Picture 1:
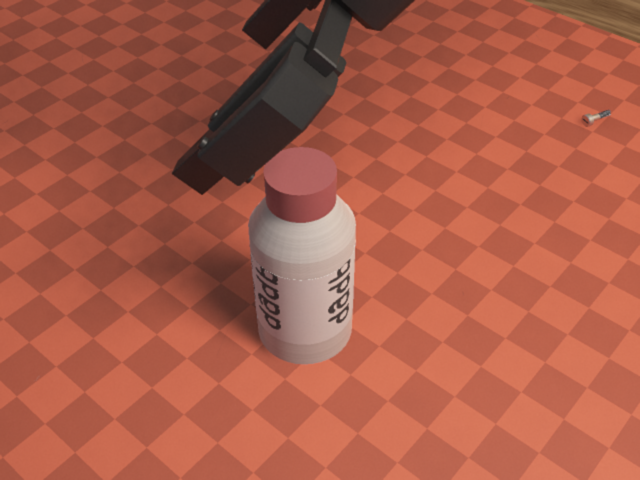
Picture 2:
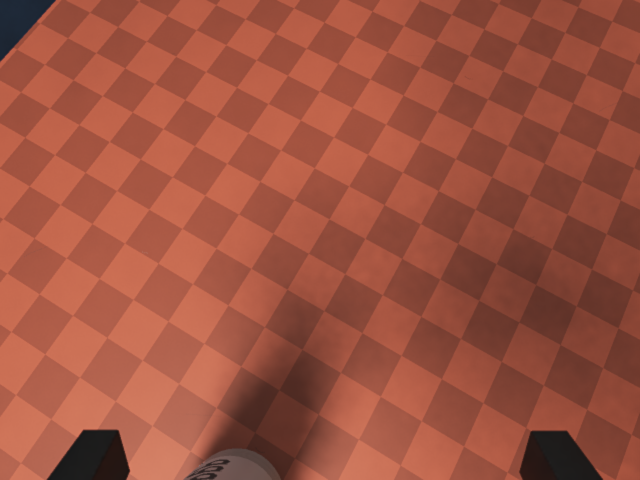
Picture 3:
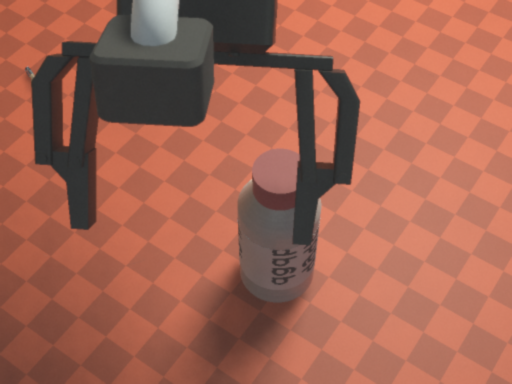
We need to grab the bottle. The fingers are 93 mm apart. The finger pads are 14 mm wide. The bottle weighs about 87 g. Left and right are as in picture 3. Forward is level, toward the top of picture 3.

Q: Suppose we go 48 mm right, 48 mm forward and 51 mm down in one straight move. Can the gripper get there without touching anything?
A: Yes
